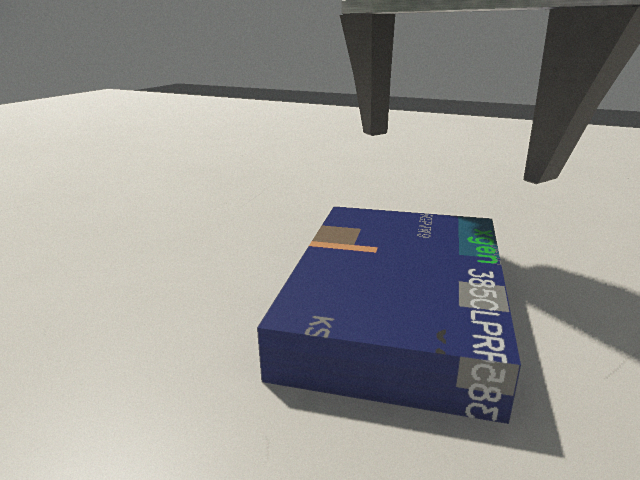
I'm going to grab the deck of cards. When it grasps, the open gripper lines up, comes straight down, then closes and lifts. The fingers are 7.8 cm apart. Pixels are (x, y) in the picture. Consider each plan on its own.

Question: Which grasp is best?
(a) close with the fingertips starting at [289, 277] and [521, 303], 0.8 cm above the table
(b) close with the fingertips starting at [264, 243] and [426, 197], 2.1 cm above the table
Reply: (a)

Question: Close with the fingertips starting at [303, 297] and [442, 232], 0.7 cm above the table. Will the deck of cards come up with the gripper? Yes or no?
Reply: No

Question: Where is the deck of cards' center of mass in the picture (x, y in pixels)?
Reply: [397, 285]
